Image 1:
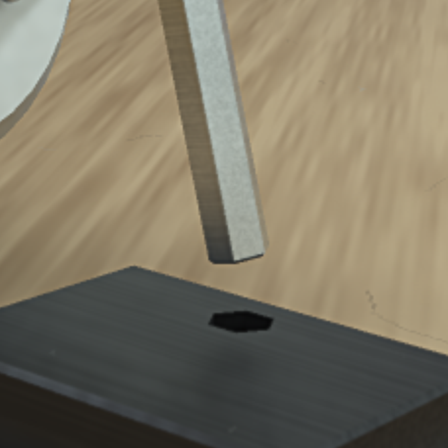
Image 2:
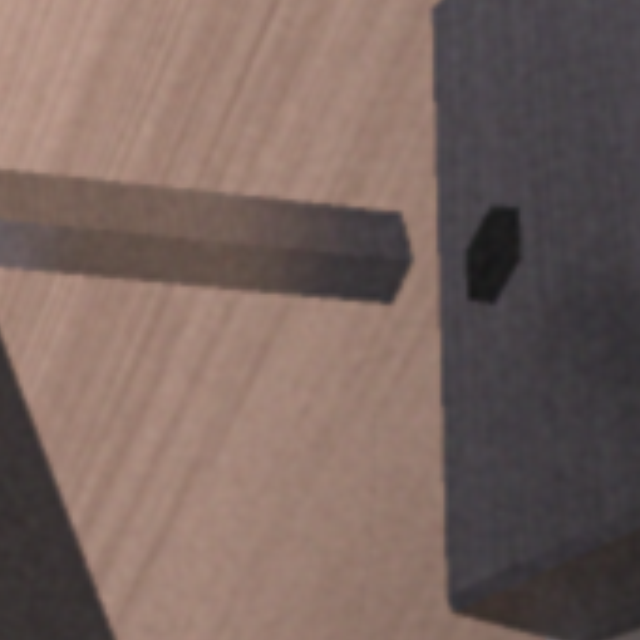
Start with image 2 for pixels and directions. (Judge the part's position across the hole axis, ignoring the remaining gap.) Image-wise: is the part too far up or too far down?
Too far down
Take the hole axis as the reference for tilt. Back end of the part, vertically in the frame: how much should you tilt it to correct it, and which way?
8°, up
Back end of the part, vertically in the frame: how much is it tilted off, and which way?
8°, down
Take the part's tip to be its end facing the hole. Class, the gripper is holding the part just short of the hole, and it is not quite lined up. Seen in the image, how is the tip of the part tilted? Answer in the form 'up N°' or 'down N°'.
up 8°
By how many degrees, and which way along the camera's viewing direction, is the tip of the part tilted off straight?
11° away from the camera
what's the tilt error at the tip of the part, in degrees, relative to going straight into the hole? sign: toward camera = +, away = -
-11°
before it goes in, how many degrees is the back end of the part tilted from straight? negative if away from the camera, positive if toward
+11°
